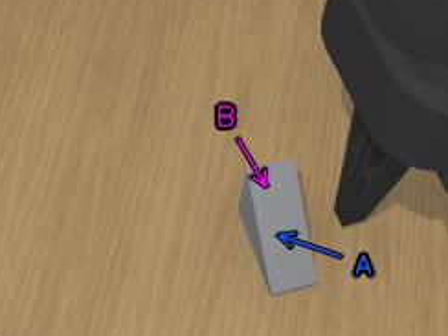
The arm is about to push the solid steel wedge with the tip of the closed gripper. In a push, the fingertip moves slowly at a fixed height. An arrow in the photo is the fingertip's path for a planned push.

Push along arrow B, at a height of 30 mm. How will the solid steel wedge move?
It slides along with almost no turn.
